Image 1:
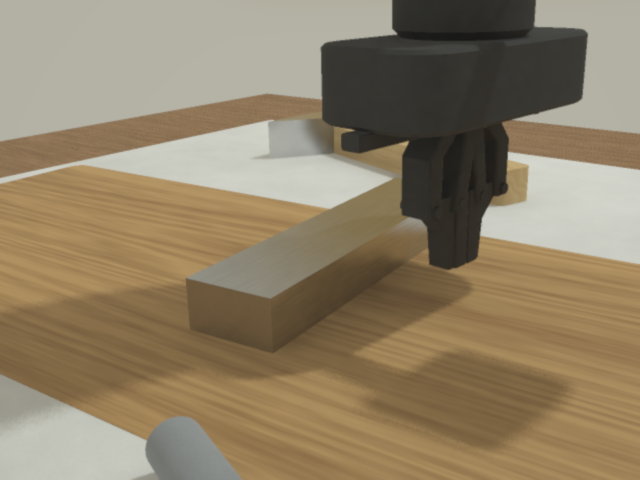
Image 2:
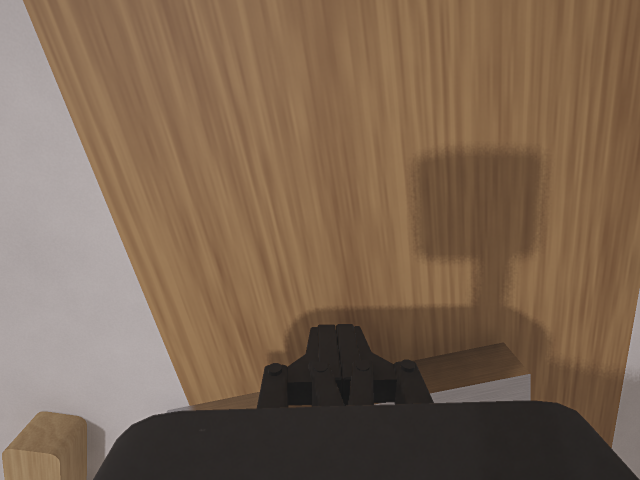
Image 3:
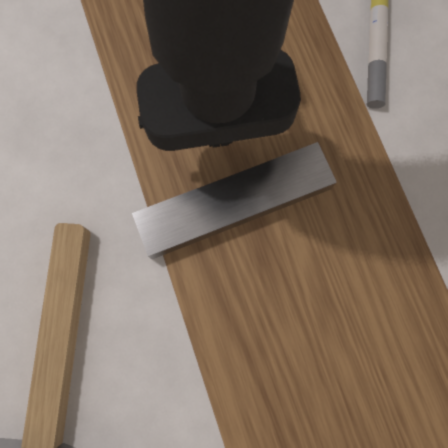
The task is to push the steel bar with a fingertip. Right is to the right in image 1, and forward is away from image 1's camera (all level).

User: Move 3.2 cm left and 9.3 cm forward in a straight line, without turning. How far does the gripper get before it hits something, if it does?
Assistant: About 3.4 cm
